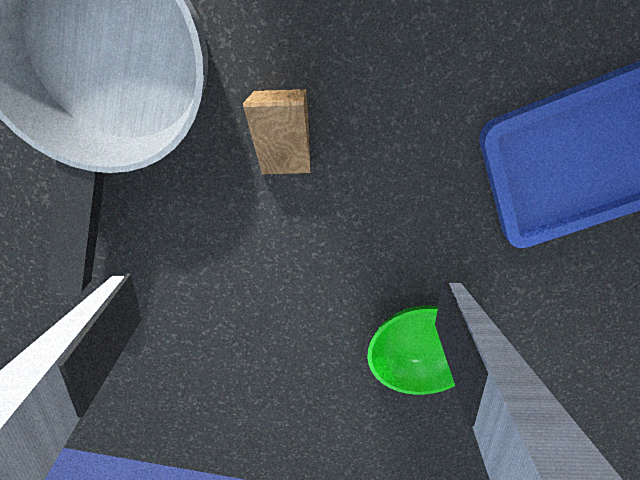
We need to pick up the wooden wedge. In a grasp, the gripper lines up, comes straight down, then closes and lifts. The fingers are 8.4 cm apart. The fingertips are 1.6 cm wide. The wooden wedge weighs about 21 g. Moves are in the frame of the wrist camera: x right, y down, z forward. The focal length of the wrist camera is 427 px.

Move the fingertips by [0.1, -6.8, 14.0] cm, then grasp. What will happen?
It slips out of the fingers as they lift.

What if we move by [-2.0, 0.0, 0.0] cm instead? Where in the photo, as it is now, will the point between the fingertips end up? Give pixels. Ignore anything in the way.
[214, 299]

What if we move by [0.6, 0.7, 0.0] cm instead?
[309, 325]

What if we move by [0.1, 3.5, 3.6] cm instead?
[296, 381]

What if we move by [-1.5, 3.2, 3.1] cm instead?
[251, 378]

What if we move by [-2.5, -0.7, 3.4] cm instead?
[225, 265]

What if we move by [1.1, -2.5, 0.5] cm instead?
[325, 209]

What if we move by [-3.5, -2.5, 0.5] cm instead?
[168, 209]

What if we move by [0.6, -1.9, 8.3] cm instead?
[313, 235]
